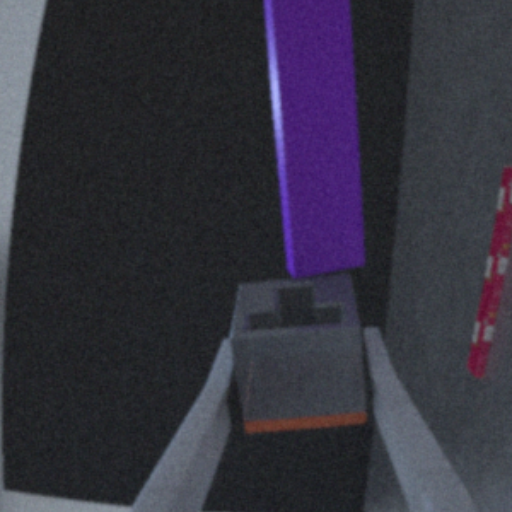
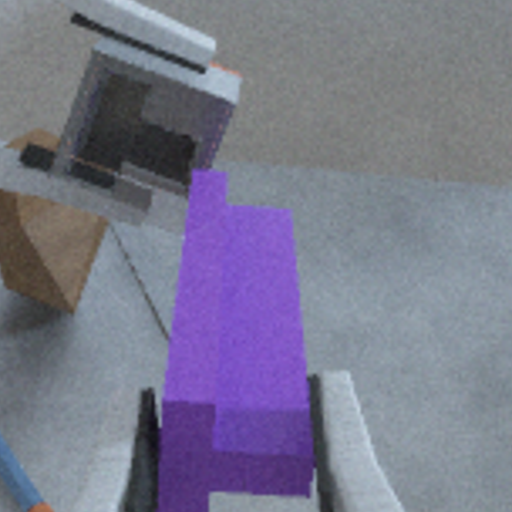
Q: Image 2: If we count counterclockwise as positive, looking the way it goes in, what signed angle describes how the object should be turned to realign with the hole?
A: -17°

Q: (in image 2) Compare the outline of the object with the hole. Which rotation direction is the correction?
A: Clockwise

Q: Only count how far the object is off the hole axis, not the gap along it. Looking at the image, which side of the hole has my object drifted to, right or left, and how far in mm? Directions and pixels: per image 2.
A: Right, 29 mm

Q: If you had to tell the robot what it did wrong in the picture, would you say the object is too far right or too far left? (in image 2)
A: I'd say it's too far right.

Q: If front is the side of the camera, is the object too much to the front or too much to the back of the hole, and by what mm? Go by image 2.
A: Too much to the back, 12 mm.

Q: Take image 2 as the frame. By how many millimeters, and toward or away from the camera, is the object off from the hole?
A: 12 mm away from the camera.

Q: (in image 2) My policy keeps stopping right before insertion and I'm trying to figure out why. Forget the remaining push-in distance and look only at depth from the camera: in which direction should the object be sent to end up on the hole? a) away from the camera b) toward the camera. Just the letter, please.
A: b

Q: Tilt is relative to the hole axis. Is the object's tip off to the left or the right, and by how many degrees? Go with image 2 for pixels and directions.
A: The left, 2°

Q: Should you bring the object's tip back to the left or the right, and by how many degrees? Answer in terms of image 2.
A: The right, 2°
